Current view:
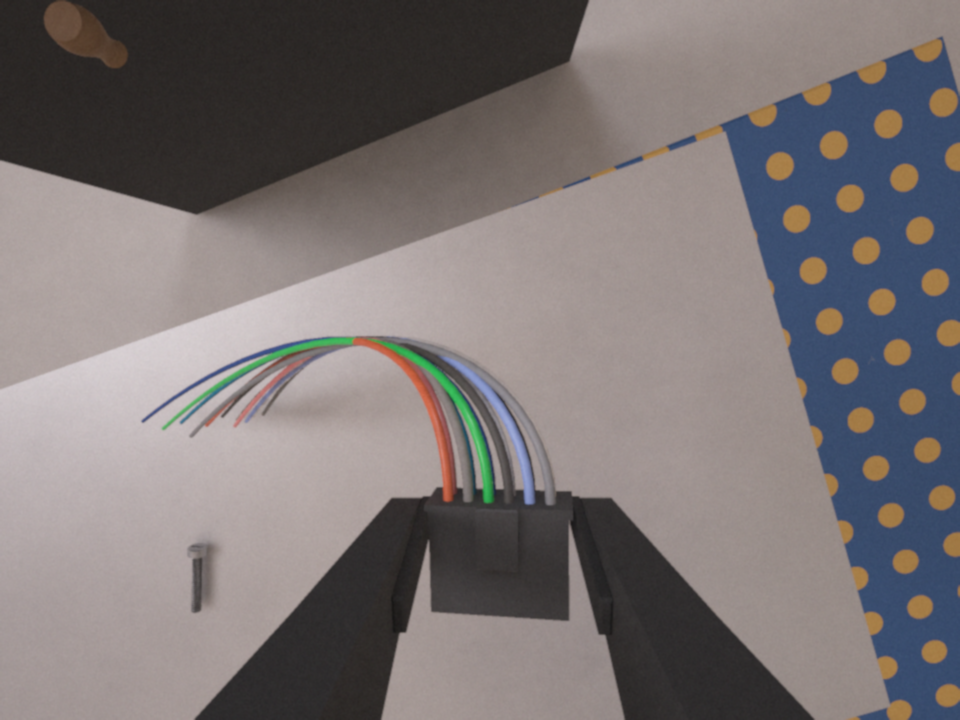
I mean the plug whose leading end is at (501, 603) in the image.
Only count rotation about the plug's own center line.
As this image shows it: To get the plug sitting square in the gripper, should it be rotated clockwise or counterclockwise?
Counterclockwise
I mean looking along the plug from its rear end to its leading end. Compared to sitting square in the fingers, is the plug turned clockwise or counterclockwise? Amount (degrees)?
6.5 degrees clockwise
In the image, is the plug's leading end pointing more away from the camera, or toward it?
Away
